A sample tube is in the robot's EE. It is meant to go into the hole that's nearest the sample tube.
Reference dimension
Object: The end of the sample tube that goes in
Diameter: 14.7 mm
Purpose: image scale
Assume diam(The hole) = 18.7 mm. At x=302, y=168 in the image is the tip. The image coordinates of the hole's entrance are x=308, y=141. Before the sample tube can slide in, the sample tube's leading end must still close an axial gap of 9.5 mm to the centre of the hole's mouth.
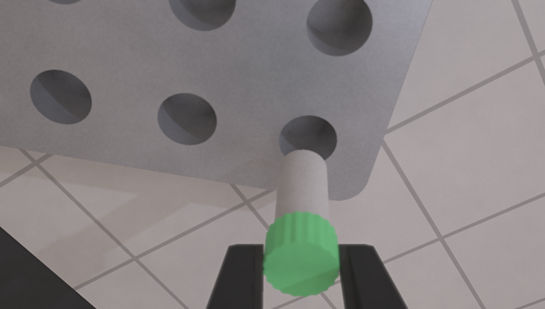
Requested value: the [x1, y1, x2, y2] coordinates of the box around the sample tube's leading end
[281, 150, 324, 185]
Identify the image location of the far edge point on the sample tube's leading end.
x=304, y=185
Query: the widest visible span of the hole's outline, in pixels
58
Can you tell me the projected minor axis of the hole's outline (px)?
50
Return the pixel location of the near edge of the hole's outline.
x=306, y=115
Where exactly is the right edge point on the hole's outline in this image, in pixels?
x=337, y=138
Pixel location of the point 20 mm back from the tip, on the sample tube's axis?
x=302, y=208
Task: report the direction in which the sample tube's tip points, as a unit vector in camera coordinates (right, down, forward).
[0.06, -0.54, 0.84]
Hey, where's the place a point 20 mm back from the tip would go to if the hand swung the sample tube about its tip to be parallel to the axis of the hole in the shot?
x=305, y=208
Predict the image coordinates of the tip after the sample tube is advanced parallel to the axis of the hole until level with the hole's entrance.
x=301, y=151
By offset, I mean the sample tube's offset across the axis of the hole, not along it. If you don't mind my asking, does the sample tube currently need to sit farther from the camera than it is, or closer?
closer
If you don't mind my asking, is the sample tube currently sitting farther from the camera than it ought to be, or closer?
farther
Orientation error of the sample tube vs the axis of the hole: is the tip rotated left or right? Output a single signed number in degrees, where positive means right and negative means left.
3
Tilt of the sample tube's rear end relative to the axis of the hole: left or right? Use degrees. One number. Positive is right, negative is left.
-3
